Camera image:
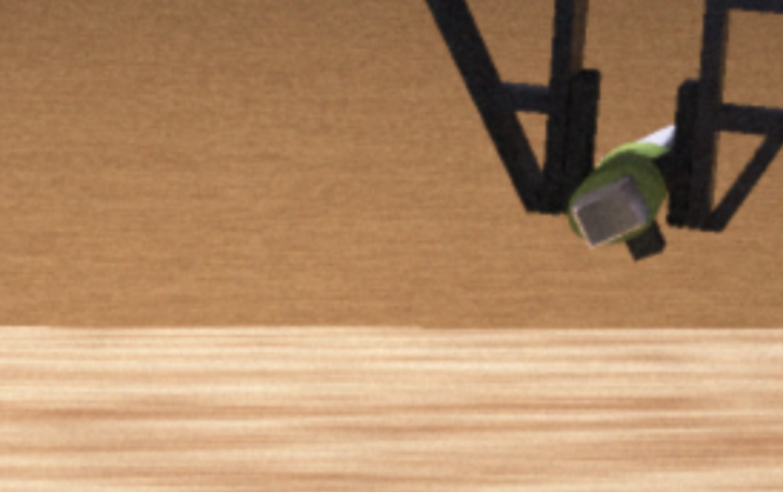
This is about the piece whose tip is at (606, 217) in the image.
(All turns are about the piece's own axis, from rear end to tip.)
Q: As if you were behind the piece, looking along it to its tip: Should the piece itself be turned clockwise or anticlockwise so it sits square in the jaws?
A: Anticlockwise
